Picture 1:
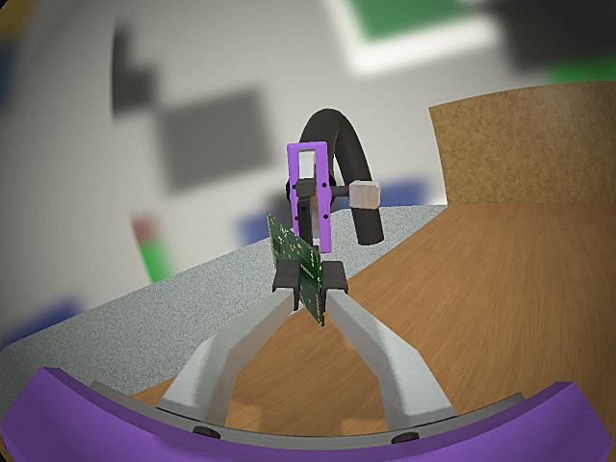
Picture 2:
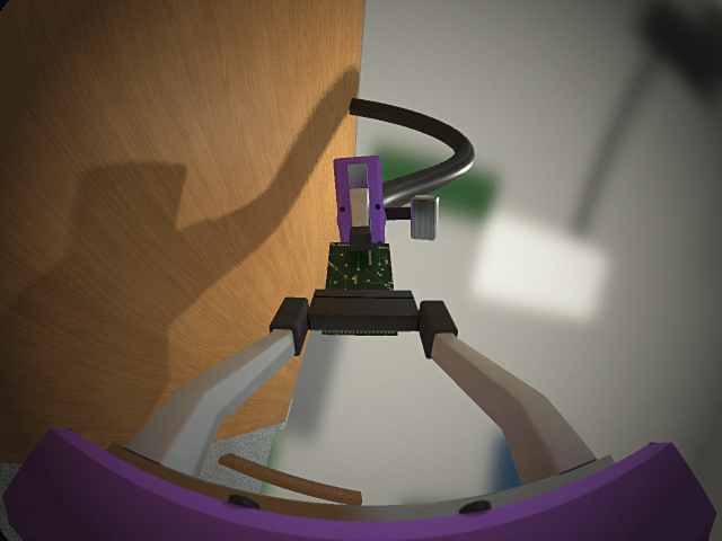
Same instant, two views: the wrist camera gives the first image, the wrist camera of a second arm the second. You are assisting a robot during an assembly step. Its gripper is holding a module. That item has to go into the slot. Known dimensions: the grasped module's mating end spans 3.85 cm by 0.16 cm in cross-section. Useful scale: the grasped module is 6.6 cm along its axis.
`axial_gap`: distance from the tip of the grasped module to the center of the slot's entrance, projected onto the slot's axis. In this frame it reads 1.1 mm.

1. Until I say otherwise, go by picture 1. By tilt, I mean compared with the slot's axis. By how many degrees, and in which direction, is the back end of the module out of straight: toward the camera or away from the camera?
9°, toward the camera

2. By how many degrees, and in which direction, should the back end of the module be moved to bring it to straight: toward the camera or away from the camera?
9°, away from the camera

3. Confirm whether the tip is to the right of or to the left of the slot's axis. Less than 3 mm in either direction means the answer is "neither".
Left

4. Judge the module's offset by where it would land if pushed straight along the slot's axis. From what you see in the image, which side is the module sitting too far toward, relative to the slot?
The left

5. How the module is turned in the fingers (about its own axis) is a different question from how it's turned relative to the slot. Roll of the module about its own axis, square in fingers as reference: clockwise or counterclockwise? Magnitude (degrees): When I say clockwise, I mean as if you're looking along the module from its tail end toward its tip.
7° counterclockwise

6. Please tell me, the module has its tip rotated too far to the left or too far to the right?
Too far to the left.

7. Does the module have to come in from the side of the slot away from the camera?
Yes

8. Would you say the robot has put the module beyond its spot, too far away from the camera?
Yes
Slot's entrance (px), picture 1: (305, 237)
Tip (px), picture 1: (271, 241)
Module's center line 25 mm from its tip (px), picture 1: (285, 256)
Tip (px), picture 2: (359, 335)
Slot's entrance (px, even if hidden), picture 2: (363, 297)
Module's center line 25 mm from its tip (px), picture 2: (359, 294)
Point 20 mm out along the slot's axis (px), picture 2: (363, 279)
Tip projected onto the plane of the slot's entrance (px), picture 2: (359, 336)
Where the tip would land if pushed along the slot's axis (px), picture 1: (271, 240)
